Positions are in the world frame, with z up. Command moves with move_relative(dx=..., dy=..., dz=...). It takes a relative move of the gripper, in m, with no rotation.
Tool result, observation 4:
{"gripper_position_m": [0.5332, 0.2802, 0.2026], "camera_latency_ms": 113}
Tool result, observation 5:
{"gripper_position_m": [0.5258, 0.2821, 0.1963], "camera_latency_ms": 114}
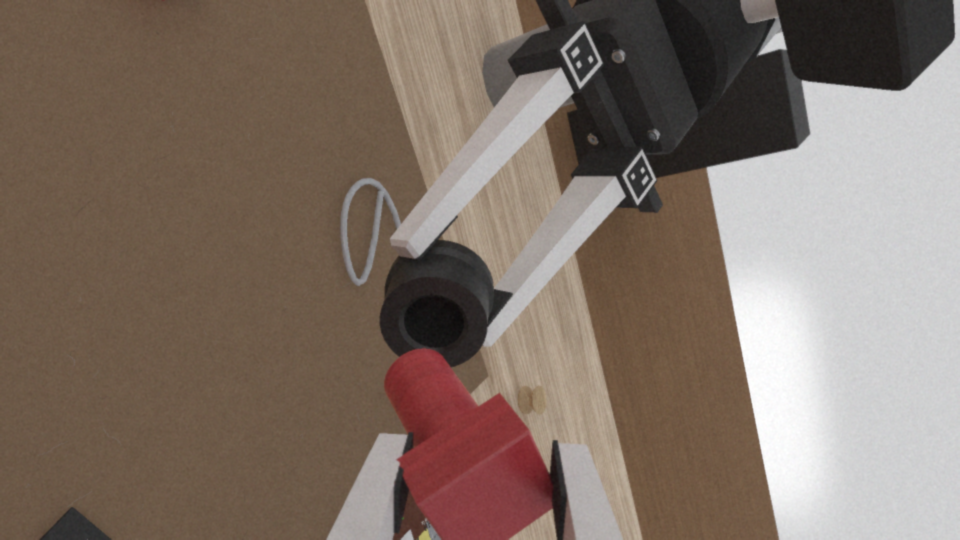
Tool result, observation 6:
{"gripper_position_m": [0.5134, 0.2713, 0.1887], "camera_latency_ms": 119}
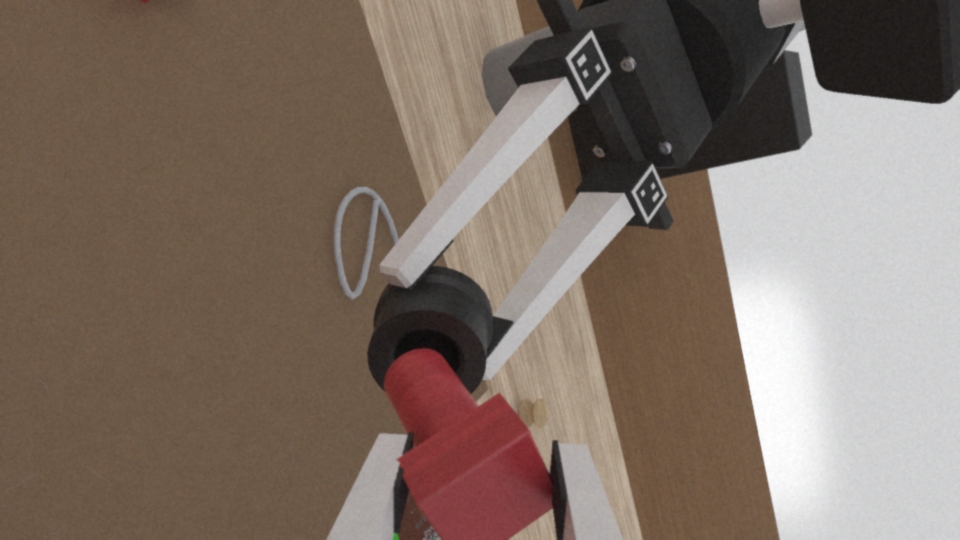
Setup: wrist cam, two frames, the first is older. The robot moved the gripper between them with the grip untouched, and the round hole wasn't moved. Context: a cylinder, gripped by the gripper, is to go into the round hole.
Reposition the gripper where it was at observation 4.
move_relative(dx=0.0198, dy=0.0089, dz=0.0139)
